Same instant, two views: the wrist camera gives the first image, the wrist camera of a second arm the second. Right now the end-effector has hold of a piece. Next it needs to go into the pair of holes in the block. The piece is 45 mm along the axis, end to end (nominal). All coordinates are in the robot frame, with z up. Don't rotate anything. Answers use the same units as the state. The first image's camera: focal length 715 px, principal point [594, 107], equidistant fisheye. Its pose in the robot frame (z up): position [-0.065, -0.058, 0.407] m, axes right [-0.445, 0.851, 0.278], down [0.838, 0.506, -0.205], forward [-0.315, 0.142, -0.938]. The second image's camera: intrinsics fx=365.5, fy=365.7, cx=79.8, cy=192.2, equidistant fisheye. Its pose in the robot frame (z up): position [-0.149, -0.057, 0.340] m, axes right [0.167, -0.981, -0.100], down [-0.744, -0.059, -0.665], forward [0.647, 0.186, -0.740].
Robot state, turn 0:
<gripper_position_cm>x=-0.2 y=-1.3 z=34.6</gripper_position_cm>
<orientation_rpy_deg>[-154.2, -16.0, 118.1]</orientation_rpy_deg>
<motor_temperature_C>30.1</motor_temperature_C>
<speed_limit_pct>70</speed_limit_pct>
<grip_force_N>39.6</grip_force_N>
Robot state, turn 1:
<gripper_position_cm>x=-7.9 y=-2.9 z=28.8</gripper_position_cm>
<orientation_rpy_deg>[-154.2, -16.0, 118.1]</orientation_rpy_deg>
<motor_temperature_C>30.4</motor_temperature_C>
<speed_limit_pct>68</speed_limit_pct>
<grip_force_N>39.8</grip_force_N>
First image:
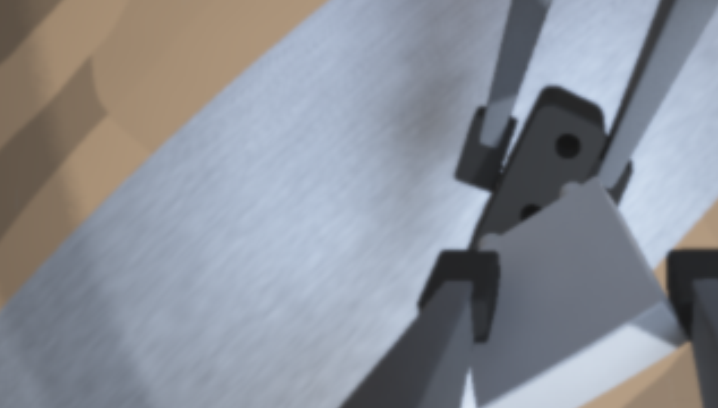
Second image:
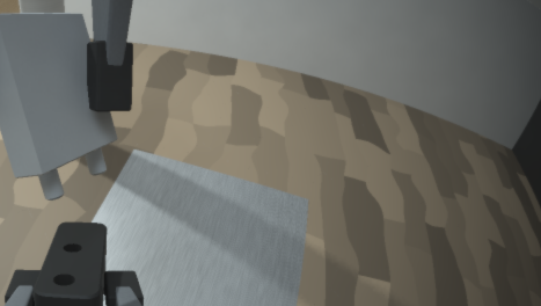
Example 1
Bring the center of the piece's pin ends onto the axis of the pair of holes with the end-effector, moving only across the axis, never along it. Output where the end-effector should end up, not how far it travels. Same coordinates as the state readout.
x=-7.9 y=-2.6 z=28.8

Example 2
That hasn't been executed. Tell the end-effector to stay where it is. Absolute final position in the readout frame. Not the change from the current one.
x=-7.9 y=-2.9 z=28.8

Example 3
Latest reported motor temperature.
30.4 C

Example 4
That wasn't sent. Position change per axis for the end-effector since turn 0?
x=-7.7 y=-1.6 z=-5.8

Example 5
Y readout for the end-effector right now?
-2.9
